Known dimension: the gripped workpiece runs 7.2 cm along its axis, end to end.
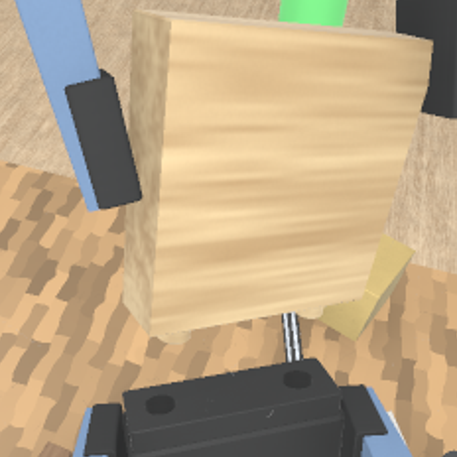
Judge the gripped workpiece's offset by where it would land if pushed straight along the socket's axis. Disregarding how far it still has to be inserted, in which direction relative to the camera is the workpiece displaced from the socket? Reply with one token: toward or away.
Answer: toward
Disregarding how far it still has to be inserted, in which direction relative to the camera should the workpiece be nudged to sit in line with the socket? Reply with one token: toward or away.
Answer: away
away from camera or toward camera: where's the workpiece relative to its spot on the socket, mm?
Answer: toward camera, 2.8 mm
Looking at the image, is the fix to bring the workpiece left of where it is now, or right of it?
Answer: The fix is to bring it left.
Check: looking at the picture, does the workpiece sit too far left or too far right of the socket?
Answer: Too far right
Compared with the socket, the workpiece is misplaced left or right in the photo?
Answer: Right
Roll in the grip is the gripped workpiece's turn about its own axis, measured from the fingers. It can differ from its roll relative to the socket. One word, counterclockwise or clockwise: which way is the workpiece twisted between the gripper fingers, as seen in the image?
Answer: counterclockwise
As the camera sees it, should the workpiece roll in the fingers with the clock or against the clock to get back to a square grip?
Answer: with the clock
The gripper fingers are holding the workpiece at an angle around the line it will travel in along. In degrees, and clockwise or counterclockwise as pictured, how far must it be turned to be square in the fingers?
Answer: 14 degrees, clockwise
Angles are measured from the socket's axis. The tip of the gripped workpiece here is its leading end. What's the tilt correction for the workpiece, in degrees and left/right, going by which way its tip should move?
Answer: 10° right
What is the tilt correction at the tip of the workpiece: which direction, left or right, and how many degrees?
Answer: Right, 10°
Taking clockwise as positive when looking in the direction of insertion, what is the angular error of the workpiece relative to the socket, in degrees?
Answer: -15°
